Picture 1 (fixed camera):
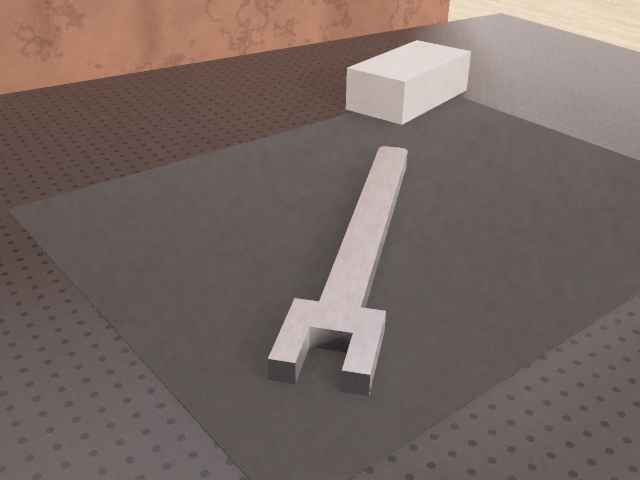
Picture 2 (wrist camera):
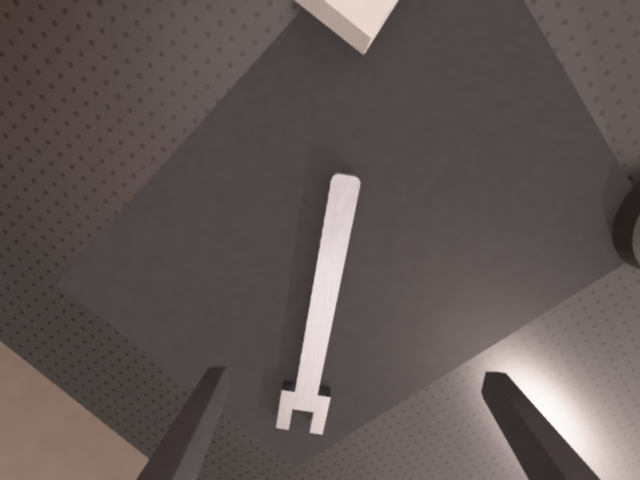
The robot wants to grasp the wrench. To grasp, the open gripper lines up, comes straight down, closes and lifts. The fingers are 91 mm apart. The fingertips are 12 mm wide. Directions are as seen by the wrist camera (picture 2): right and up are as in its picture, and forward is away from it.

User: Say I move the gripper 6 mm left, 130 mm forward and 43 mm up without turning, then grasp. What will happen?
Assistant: It swings in the fingers, since they grip too far from its center of mass.

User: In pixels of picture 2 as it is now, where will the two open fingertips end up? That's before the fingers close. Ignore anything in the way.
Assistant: (270, 247) and (385, 248)

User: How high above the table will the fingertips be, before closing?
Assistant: 9 mm

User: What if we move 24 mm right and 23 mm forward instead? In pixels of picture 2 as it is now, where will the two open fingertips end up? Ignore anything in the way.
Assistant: (298, 353) and (510, 357)

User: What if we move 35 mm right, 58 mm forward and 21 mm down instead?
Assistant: (322, 368) and (489, 371)

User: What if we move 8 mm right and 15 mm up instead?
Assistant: (251, 334) and (506, 338)

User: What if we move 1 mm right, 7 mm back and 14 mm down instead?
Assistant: (225, 426) and (497, 432)

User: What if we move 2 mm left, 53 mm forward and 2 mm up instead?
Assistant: (254, 328) and (425, 331)

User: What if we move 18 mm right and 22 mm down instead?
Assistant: (277, 437) and (533, 443)

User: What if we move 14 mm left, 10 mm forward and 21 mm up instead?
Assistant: (200, 312) and (433, 316)
